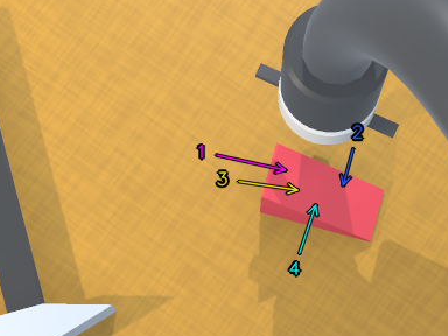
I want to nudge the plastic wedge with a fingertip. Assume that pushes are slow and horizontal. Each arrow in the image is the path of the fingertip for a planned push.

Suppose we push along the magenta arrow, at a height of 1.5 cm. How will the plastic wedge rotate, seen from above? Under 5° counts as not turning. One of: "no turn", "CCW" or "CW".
CW
